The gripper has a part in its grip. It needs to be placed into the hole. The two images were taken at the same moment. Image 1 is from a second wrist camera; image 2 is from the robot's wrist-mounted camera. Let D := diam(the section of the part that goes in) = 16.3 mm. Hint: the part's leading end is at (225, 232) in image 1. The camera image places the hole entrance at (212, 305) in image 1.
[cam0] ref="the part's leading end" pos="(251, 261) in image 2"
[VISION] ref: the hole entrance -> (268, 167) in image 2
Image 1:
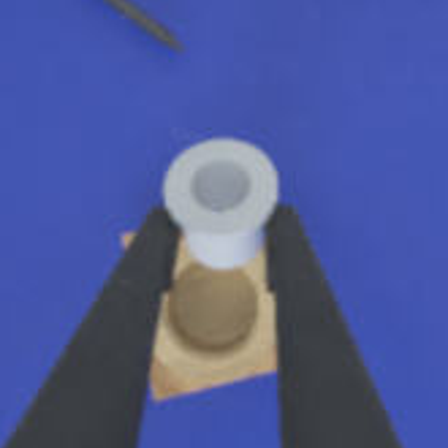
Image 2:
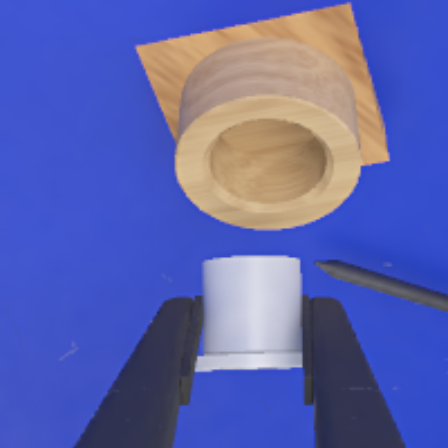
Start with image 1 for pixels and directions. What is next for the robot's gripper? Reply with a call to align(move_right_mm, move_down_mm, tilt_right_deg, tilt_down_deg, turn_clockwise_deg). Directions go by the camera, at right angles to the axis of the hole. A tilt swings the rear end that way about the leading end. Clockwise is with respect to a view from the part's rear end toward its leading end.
align(-2.9, 15.2, 1, 34, 0)
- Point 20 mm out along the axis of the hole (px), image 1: (206, 319)
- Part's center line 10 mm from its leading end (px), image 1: (222, 205)
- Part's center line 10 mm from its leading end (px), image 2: (252, 323)
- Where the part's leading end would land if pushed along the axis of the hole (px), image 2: (252, 230)
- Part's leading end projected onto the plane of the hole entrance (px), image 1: (226, 231)
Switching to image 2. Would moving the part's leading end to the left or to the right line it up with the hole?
Right
